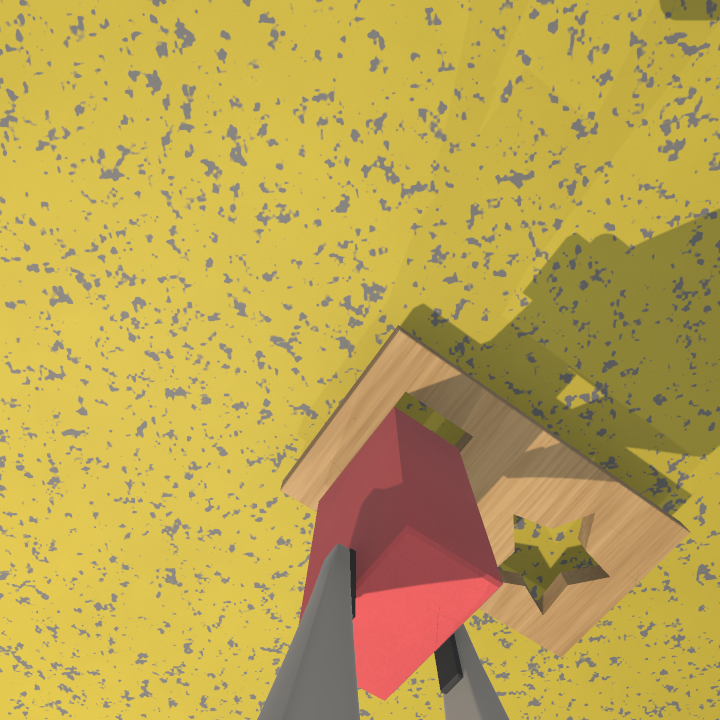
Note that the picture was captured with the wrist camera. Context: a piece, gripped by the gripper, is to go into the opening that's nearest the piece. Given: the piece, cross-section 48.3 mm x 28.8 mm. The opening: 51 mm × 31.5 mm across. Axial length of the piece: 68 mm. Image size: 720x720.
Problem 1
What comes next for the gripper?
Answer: Move the piece 5 mm to the right. Then push it straight in.
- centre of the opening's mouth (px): (398, 465)
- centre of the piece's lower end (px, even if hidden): (387, 474)
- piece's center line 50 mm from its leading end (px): (392, 571)
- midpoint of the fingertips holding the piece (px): (393, 584)
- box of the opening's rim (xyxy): [327, 391, 473, 532]
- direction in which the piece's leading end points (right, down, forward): [0.02, -0.33, 0.94]
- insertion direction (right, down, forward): [-0.01, -0.29, 0.96]
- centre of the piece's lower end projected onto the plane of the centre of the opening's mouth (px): (386, 467)
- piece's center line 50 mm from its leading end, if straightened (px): (397, 565)
